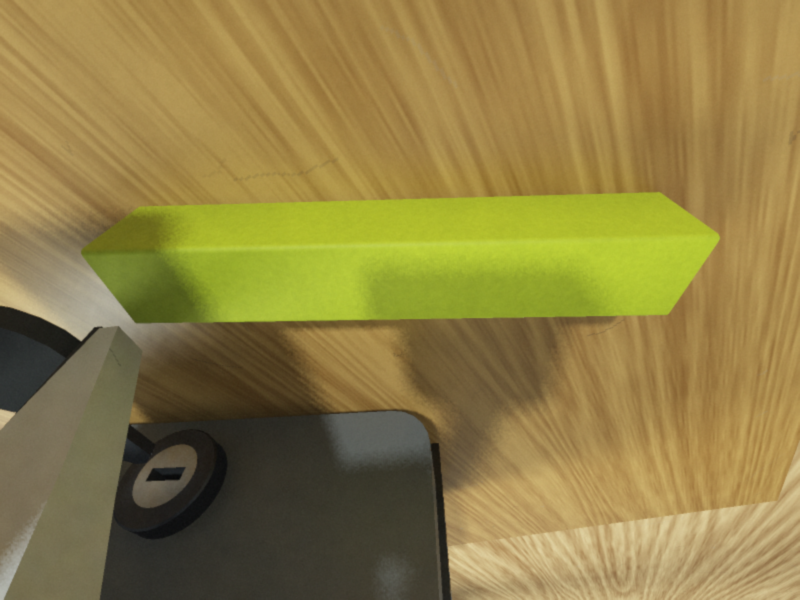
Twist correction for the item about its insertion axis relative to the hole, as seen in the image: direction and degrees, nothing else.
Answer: clockwise 3.5°
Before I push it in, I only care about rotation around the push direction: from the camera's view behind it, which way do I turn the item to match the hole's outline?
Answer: Clockwise
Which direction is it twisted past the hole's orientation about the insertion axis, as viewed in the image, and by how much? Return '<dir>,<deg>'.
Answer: counterclockwise,3.5
